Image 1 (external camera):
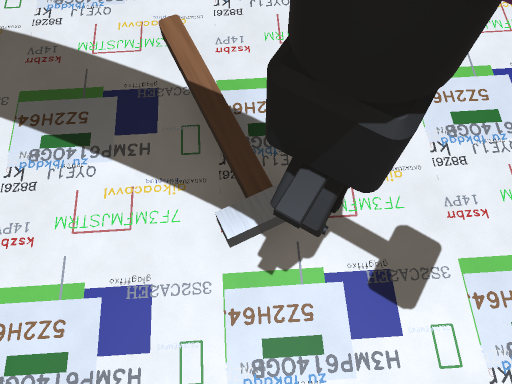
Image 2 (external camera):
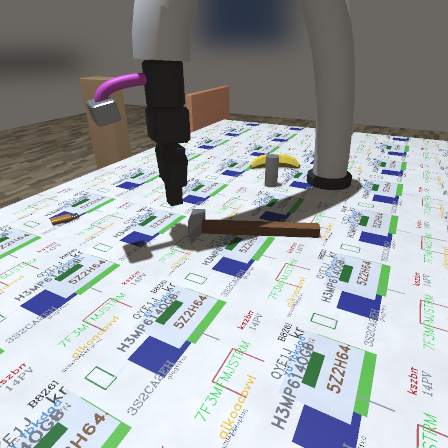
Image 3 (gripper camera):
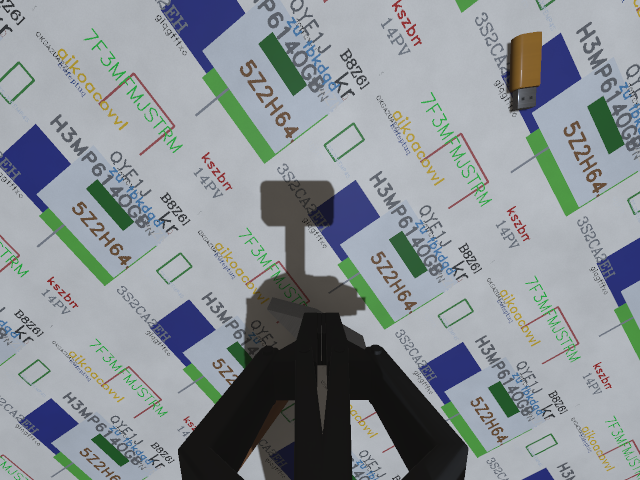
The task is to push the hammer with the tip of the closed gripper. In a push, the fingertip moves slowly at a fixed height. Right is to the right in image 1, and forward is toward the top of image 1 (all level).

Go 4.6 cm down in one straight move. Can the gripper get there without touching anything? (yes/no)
yes
